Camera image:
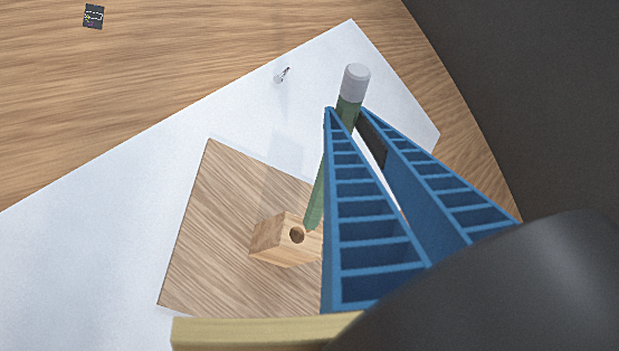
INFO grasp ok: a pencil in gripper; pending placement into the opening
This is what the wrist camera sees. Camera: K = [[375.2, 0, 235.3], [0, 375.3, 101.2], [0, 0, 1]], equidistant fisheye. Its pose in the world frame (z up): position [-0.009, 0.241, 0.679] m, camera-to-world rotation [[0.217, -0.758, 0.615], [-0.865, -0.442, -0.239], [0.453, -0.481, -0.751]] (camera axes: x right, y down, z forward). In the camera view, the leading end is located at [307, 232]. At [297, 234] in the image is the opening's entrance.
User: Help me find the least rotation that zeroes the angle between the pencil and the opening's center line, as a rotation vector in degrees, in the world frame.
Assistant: [29, -7, 0]
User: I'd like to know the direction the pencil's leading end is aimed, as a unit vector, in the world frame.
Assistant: [-0.11, -0.48, -0.87]
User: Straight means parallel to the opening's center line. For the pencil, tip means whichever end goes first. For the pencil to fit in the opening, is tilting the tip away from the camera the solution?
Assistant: No
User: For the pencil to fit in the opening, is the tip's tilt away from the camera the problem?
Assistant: Yes
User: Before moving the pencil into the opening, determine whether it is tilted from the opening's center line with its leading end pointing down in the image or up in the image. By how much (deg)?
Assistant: down, 21°
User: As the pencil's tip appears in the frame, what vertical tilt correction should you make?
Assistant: Tip tilted up
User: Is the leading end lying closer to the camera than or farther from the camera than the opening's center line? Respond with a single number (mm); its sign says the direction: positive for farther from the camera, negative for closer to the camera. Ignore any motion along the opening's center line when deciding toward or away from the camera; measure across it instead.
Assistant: -0.3
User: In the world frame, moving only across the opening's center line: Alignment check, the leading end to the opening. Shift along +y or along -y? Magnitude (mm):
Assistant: +y, 0.2 mm
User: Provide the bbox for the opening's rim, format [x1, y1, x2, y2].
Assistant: [289, 226, 304, 243]
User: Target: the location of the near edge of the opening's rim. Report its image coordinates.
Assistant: [290, 237]
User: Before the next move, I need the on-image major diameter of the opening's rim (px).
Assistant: 18 px
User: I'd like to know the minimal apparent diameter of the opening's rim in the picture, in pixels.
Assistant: 14 px
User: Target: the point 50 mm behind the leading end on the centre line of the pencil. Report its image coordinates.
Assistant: [321, 192]
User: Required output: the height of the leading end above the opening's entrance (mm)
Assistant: 11.6 mm
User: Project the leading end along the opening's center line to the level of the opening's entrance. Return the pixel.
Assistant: [297, 236]
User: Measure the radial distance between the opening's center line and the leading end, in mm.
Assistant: 0.8 mm
